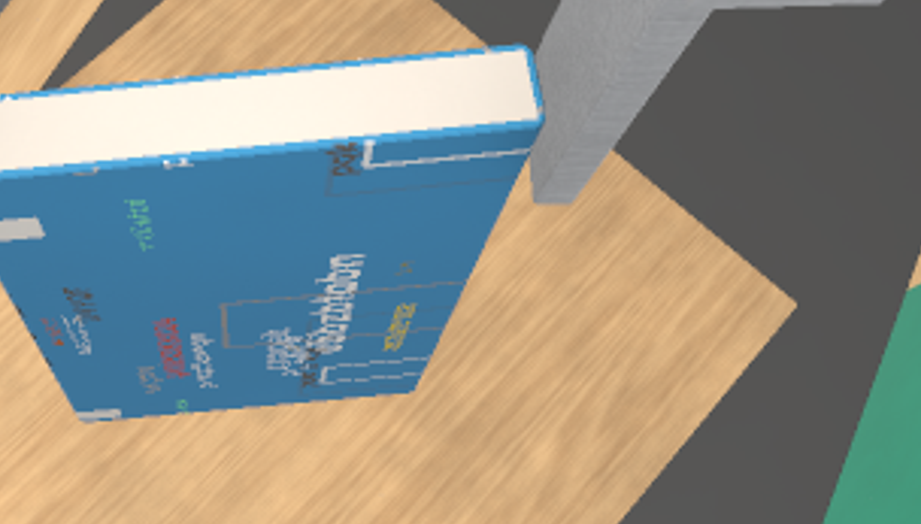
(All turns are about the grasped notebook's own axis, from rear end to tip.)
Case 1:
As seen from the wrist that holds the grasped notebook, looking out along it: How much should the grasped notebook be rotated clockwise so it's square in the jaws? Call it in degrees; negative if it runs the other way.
4
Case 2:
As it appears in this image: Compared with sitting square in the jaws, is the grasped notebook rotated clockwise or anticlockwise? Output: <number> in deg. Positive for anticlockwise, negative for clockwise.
4
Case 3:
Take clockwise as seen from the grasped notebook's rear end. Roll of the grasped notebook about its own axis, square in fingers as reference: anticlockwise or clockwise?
Anticlockwise
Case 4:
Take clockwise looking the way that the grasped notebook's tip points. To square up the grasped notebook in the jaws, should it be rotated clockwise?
Yes
